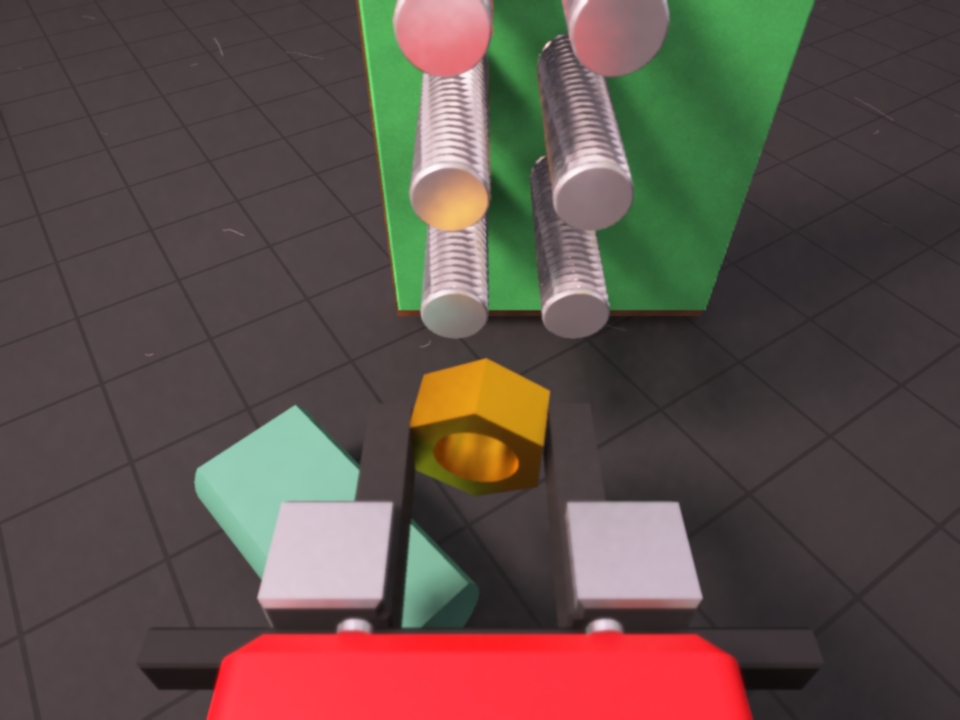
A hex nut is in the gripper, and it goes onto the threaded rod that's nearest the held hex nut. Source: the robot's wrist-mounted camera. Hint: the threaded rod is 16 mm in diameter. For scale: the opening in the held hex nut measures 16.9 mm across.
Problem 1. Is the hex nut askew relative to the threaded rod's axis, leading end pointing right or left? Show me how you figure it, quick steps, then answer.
Leading end at (486, 404)
10 mm back along its center line: (478, 443)
If it were straight, that would be at (486, 443)
The difference has a component of 8.2 px left
At about 5.01 px/mm, that's 8.2 / 5.01 = 1.6 mm
Its tail end leans asin(1.6 / 10) = 9° that way, so its leading end points right
Answer: right
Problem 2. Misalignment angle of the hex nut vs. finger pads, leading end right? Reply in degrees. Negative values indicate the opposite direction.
9
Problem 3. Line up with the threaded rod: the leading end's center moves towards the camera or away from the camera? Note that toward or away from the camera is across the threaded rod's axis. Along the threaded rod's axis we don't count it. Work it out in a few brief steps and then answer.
Leading end at (486, 404), threaded rod at (454, 316)
Gap along the axis ≈ 22.5 mm
Pushed straight on, it lands at (485, 326)
Its miss has a component of 9.5 px away from the camera
Scale that way ≈ 3.05 px/mm
Offset = 9.5 / 3.05 = 3.1 mm
Answer: towards
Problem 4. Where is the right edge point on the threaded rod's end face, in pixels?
(486, 317)
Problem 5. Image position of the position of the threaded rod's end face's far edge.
(454, 338)
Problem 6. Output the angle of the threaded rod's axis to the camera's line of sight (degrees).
45°
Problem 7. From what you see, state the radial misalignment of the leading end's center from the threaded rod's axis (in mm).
7.8 mm
